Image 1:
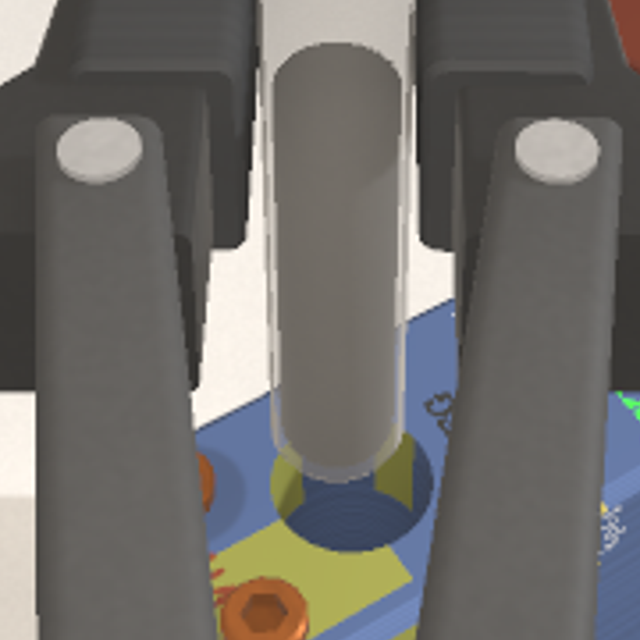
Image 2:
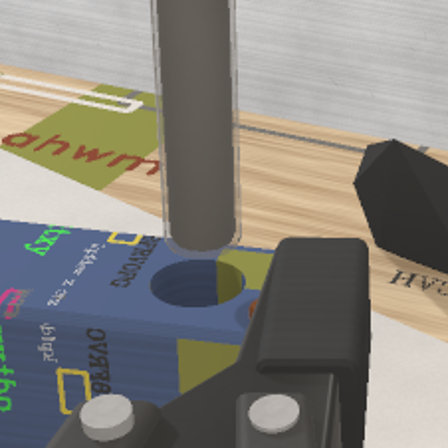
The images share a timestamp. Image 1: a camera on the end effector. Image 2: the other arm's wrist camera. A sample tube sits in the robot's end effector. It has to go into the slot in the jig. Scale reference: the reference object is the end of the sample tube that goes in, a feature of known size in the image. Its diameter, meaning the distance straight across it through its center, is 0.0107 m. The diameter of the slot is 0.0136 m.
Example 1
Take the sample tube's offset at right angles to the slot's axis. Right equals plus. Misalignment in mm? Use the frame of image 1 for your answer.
-1.2 mm

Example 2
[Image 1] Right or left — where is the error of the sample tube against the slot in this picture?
Left
